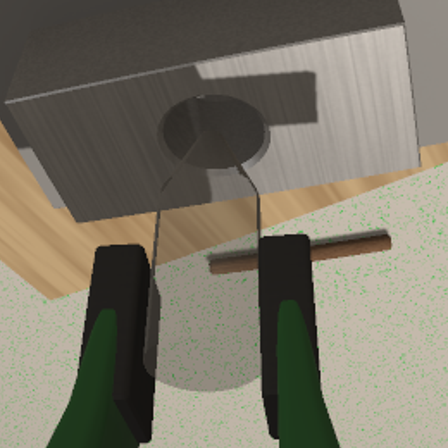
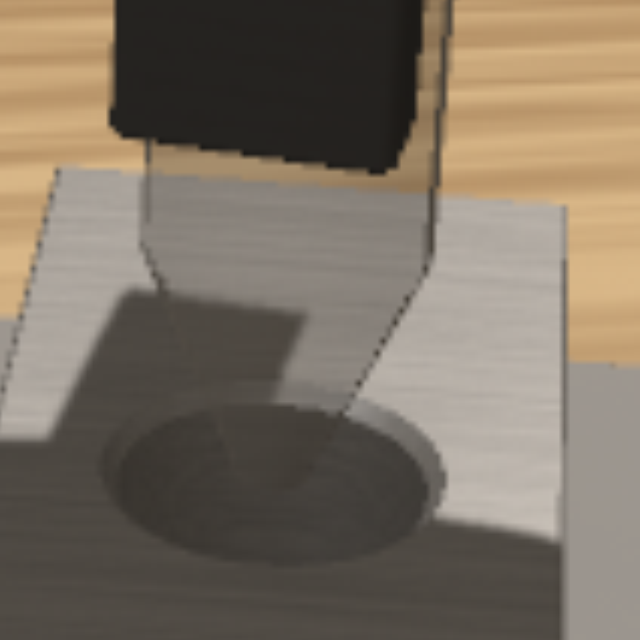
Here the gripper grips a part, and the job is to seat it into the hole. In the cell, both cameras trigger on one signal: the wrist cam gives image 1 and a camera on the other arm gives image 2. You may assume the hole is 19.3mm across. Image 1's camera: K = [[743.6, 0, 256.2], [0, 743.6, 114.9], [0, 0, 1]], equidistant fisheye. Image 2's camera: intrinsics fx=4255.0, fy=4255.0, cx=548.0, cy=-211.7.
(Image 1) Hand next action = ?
It's lined up and straight, so push it straight in.
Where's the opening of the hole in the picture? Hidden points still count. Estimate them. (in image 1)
x=213, y=137
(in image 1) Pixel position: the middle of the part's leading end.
x=211, y=138
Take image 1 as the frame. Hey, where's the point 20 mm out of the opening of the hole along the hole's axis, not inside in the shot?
x=210, y=219
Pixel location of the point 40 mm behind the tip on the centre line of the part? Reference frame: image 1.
x=205, y=320
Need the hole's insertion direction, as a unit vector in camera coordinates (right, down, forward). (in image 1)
[-0.02, -0.67, 0.74]
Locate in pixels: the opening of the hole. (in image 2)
x=273, y=470
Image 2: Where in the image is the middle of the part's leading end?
x=272, y=471
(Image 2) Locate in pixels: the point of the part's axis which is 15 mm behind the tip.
x=286, y=258
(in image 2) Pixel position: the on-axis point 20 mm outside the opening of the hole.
x=292, y=183
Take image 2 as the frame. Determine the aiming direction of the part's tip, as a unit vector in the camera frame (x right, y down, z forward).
[-0.08, 0.92, 0.38]
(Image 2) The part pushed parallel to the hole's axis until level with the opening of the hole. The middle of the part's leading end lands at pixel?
x=272, y=473
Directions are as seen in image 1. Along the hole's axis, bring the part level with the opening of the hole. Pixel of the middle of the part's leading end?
x=211, y=137
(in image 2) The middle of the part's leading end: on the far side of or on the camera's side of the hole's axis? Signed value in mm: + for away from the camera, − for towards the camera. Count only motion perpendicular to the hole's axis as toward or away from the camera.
-0.4
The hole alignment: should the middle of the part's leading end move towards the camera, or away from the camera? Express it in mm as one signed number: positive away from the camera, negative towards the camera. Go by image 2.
0.4
